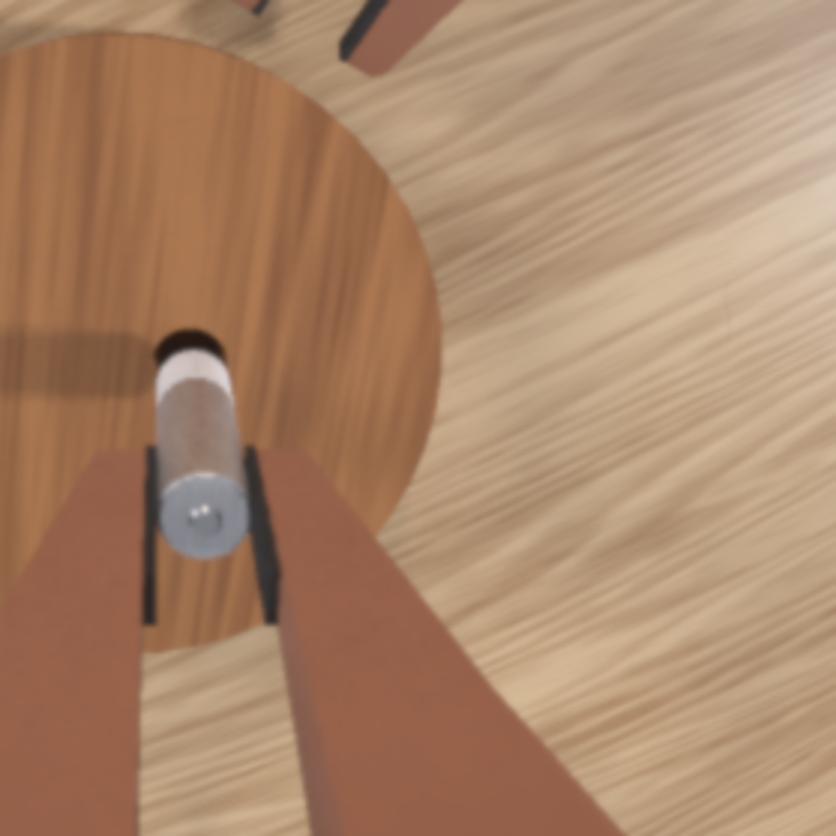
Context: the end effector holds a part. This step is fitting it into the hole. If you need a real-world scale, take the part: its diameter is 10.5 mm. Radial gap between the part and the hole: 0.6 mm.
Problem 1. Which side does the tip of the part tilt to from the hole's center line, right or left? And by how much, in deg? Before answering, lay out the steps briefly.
Tip at [192, 384]
30 mm back along its center line: [200, 467]
If it were straight, that would be at [200, 467]
The difference has a component of 0.0 px right
At about 8.26 px/mm, that's 0.0 / 8.26 = 0.0 mm
Its tail end leans asin(0.0 / 30) = 0° that way
So: 0°

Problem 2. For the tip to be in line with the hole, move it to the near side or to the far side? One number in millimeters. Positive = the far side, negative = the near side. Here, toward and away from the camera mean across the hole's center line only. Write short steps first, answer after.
Tip at [192, 384], hole at [189, 364]
Gap along the axis ≈ 7.7 mm
Pushed straight in, it lands at [191, 367]
Its miss has a component of 3.2 px to the far side
Scale that way ≈ 6.21 px/mm
Offset = 3.2 / 6.21 = 0.5 mm
So: -0.5

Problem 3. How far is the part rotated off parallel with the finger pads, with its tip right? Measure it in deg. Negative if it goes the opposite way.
0
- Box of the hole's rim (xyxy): [151, 327, 227, 400]
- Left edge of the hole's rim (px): [151, 367]
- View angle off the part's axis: 20°
